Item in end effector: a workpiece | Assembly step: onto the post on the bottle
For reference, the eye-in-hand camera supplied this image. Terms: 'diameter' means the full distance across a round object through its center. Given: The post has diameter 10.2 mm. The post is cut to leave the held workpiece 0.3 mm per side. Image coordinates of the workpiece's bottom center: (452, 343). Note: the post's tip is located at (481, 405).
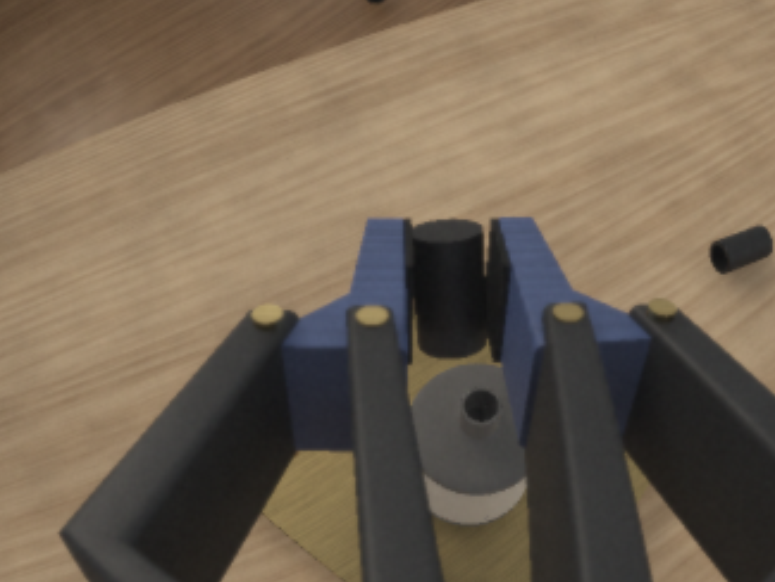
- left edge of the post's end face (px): (460, 403)
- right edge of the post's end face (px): (502, 407)
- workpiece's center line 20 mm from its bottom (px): (447, 253)
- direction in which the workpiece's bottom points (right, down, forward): [0.08, 0.97, 0.21]
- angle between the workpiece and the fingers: 101 degrees
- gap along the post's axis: 26.3 mm
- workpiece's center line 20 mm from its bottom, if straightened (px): (455, 290)
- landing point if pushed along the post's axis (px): (449, 394)

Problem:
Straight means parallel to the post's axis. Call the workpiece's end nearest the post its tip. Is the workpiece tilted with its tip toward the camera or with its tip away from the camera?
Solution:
It's tilted 33° with its tip toward the camera.

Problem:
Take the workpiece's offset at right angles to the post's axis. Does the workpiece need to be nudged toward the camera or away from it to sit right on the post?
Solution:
Toward it

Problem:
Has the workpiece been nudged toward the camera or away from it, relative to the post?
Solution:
Away from it

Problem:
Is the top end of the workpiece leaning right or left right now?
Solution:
Left

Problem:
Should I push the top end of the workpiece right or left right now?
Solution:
Right

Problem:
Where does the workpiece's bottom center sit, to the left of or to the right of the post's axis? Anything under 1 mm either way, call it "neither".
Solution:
left

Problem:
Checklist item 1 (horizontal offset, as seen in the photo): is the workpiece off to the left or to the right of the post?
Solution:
Left
